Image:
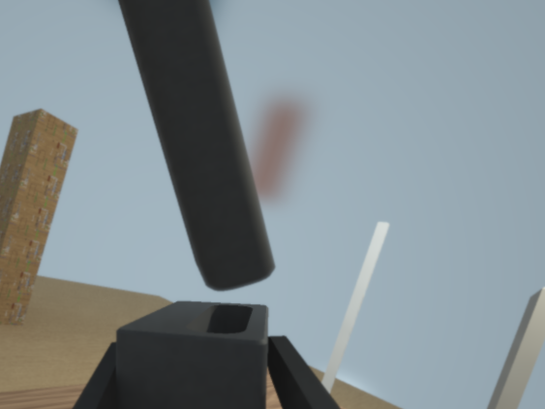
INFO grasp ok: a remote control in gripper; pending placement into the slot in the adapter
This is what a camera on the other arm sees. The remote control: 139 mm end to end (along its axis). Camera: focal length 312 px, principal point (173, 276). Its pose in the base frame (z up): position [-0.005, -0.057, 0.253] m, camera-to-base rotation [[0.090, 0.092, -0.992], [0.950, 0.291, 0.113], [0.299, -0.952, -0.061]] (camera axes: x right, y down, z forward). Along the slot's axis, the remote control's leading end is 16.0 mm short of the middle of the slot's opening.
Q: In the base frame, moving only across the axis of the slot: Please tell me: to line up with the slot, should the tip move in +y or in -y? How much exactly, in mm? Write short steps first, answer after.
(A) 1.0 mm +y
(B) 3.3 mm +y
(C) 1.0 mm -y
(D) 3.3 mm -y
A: Move right ≈ -0.6 mm, along [0.26, 0.92, 0.29]
Move away from the camera ≈ 15.5 mm, along [-0.97, 0.25, 0.04]
y: -0.6 × 0.92 + 15.5 × 0.25 = 3.3 mm
So: B
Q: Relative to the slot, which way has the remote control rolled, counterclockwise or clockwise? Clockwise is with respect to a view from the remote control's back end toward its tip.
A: Counterclockwise
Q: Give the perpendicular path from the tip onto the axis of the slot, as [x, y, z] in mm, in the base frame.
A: [-15.1, 3.4, 0.5]
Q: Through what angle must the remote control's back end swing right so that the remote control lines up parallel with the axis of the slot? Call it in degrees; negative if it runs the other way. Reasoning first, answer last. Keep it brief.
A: Tip at (227, 267)
50 mm back along its center line: (173, 73)
If it were straight, that would be at (230, 77)
The difference has a component of 54.7 px left
At about 3.98 px/mm, that's 54.7 / 3.98 = 13.7 mm
Its back end leans asin(13.7 / 50) = 16° that way, so its tip points right
So: +16
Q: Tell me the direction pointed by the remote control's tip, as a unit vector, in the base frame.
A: [-0.06, 0.57, -0.82]
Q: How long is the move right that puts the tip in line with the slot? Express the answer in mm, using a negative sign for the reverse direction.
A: -0.6
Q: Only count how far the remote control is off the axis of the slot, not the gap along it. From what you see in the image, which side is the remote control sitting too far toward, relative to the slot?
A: The right
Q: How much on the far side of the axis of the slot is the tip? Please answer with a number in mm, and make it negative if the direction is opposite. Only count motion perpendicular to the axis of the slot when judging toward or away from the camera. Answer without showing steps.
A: -15.5
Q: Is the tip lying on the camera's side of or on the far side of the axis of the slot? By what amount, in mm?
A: 15.5 mm to the camera's side
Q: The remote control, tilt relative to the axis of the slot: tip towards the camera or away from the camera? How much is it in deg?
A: 10° away
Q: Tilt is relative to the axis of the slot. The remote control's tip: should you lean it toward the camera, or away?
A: toward
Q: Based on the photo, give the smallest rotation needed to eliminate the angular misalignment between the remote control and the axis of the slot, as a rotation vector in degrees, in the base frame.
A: [-18, -5, -2]
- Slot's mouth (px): (224, 315)
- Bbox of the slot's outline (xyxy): [186, 304, 252, 333]
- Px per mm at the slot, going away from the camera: 0.6
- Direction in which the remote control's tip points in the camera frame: [0.29, 0.94, 0.18]
